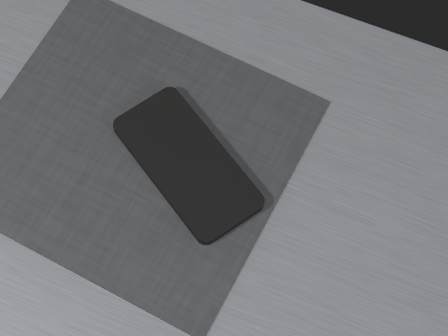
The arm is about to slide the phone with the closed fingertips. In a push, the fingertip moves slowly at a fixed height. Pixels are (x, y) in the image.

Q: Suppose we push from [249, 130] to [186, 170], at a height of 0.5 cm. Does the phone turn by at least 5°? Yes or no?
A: Yes
